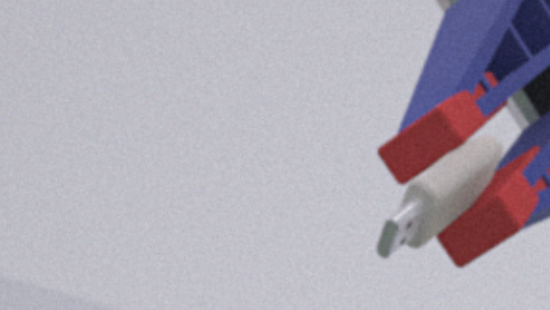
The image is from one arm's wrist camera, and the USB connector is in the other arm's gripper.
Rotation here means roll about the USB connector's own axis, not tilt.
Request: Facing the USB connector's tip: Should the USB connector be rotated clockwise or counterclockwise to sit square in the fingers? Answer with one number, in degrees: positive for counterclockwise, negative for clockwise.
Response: -26.0
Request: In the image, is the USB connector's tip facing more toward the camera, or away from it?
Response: Toward
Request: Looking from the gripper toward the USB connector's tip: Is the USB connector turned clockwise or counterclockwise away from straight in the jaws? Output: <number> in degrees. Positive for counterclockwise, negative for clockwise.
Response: -26.0
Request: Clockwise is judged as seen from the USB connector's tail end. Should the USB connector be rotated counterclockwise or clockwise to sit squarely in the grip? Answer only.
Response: Counterclockwise
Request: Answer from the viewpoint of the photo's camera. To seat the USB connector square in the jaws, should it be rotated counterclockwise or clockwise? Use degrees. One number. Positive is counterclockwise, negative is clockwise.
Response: -26.0
